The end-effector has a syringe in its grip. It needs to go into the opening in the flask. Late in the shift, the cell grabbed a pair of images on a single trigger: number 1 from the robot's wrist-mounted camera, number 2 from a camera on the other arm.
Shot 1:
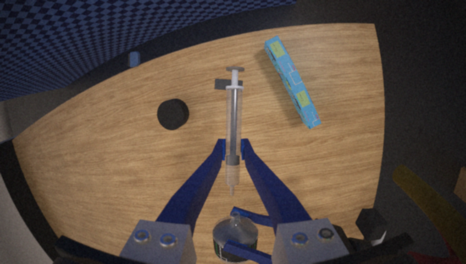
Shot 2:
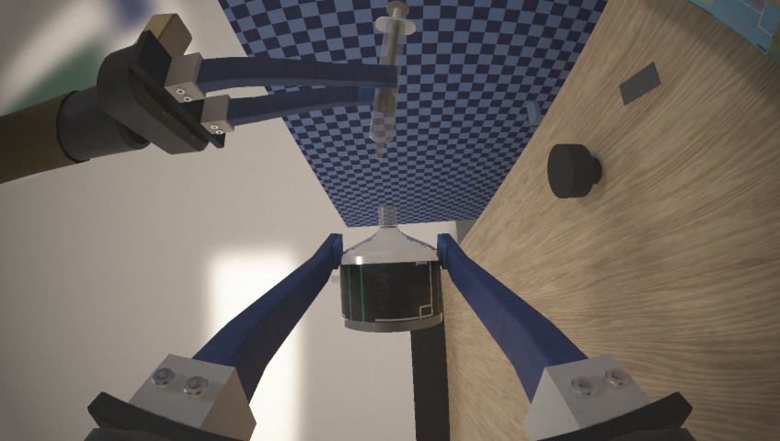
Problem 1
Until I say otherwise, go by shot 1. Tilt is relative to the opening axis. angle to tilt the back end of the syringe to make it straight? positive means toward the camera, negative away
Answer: +8°
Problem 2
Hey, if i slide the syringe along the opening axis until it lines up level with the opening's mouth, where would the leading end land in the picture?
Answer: [232, 216]
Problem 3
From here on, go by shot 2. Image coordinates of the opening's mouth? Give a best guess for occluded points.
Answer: [387, 206]
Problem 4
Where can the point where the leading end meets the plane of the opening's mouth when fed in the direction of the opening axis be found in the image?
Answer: [380, 208]
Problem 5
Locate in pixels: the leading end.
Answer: [378, 158]
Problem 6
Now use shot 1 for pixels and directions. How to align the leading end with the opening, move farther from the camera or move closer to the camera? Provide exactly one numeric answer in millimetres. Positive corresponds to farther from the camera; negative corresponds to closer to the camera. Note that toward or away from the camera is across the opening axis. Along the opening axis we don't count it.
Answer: +3.0
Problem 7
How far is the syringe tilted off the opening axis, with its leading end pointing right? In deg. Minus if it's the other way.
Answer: -2
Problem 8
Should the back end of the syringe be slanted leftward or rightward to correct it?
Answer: It should be slanted leftward.
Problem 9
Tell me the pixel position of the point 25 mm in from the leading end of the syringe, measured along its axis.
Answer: [232, 166]
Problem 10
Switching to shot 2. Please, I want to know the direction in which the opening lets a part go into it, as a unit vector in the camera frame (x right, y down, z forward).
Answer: [0.04, 0.99, -0.13]
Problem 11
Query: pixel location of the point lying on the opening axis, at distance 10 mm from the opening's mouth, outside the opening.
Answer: [386, 185]
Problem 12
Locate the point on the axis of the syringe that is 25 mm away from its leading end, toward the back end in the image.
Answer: [384, 113]
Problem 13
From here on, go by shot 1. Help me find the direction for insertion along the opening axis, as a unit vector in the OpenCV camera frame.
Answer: [0.01, 0.96, 0.27]
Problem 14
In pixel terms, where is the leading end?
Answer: [231, 194]
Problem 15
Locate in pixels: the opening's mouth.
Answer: [235, 214]
